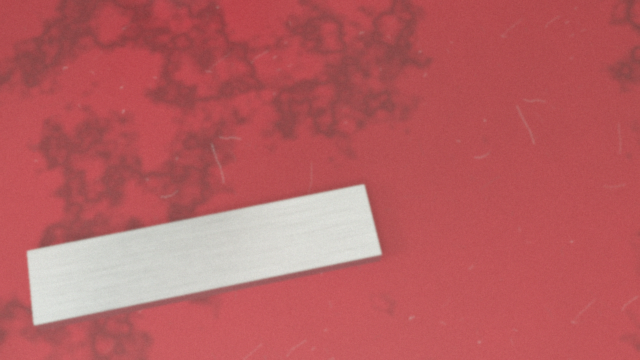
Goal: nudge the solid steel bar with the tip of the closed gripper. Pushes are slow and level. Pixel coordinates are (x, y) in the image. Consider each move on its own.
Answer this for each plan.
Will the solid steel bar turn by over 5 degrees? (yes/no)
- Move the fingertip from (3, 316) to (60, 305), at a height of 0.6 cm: no
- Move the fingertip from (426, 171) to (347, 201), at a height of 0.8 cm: no
